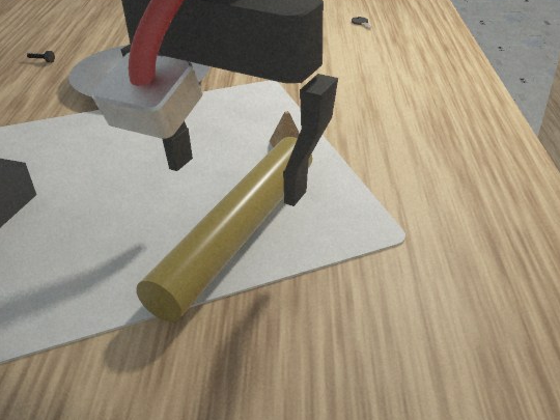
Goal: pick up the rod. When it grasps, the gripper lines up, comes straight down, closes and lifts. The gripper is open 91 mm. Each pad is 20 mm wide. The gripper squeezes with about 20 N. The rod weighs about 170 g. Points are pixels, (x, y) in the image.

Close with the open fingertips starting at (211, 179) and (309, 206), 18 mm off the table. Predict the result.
It's held firmly, and lifts cleanly.
